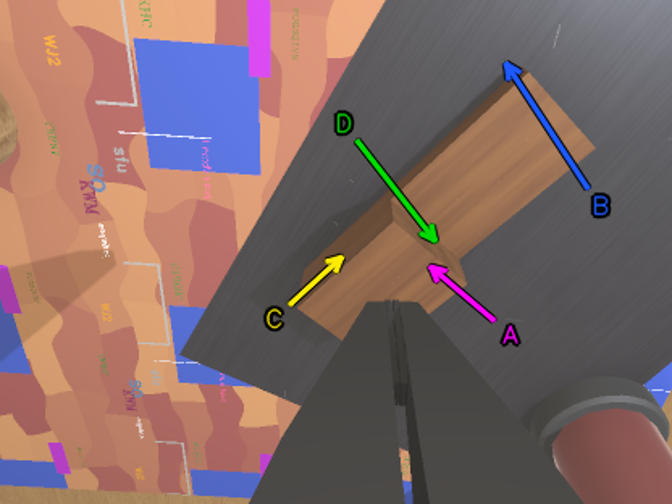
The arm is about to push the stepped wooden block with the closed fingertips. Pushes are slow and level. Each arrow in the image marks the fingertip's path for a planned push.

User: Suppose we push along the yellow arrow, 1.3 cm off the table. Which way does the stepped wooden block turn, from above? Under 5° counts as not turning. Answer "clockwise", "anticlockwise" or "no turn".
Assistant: clockwise
